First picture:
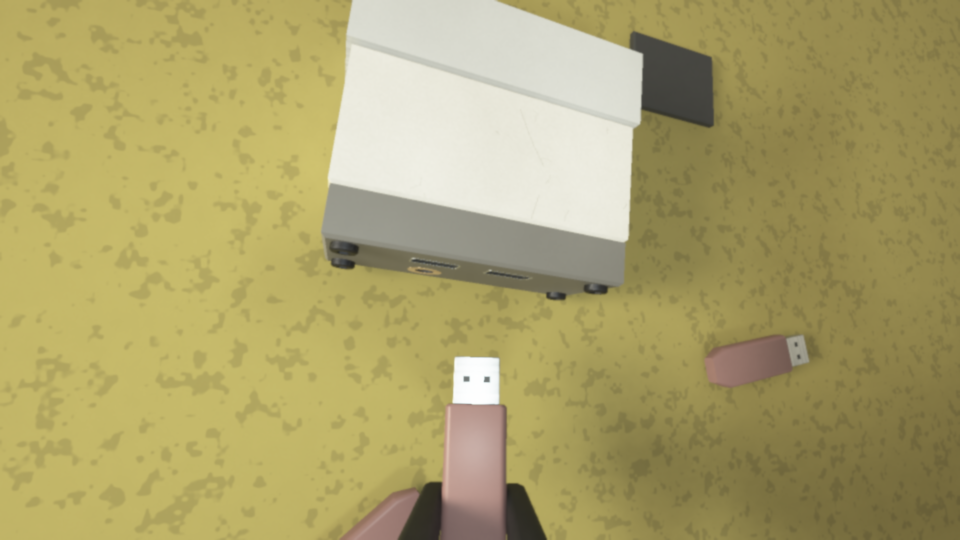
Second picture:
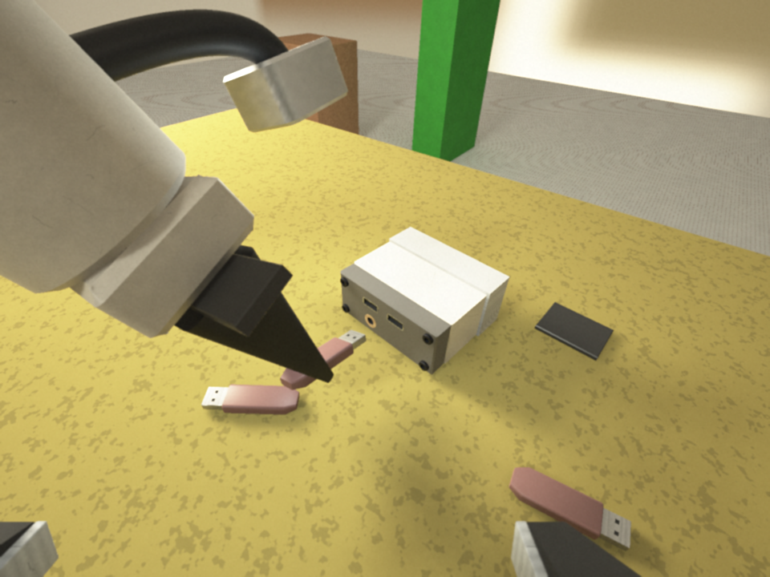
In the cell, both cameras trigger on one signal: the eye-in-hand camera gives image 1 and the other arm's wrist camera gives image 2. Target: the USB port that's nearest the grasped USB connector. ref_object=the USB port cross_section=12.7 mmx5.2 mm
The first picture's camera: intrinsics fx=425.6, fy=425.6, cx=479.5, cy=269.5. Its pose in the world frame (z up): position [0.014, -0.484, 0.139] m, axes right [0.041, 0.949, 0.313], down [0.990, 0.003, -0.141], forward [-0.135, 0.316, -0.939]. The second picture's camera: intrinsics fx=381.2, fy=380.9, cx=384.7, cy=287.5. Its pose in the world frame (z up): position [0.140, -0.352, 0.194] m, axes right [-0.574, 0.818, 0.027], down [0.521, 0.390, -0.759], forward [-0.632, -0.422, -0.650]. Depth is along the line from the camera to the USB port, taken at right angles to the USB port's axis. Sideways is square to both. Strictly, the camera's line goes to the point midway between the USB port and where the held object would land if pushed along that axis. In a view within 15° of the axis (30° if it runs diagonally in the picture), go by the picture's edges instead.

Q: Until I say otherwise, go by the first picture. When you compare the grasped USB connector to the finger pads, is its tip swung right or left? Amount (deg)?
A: 0°
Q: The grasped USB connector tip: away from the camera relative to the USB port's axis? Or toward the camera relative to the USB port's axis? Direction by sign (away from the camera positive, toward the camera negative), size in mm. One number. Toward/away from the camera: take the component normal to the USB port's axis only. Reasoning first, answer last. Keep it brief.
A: The first picture: tip at (477, 357), USB port at (507, 275)
The second picture: tip at (358, 335), USB port at (395, 322)
Let g be the gap along the axis, d the offset away from the first picture's camera, and s the offset to the right in the first picture
s ≈ -6.3 mm
In the first picture it looks 22.9 mm out along the axis: 0.98 g + 0.18 d = 22.9
In the second picture it looks -6.6 mm across the axis (down is positive): 0.79 d + 0.62 s = -6.6
Solving: g = 24.0 mm, d = -3.4 mm
Answer: -3.4
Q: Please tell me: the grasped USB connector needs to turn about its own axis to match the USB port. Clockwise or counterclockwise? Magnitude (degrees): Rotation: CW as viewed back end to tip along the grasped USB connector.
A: Clockwise, 18°
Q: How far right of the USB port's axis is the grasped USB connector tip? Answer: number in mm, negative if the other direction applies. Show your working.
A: Tip at (477, 357), USB port at (507, 275)
Gap along the axis ≈ 23.9 mm
Pushed straight in, it lands at (486, 271)
Its miss has a component of 22.1 px left
Scale that way ≈ 3.52 px/mm
Offset = 22.1 / 3.52 = 6.3 mm
Answer: -6.3
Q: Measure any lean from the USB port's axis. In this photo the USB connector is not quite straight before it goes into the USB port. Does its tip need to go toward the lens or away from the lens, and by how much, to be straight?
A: Toward the lens, 5°
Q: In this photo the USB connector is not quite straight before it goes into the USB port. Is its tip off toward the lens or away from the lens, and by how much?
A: Away from the lens, 5°
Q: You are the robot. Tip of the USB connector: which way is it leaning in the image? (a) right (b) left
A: b
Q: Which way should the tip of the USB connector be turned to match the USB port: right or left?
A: Right
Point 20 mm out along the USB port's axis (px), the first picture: (501, 345)
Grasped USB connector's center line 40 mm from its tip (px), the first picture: (473, 524)
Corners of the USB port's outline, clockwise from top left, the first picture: (484, 273), (490, 270), (531, 277), (524, 279)
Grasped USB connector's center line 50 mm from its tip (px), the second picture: (289, 381)
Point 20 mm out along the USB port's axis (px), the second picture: (372, 339)
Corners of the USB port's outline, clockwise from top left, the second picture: (387, 313), (403, 324), (402, 330), (387, 319)
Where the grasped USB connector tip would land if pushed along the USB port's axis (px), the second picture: (386, 315)
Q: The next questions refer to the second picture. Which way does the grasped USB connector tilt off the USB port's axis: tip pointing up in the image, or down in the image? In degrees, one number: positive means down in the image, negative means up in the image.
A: 1
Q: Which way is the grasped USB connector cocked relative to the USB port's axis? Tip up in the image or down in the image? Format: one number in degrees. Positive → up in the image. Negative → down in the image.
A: -1
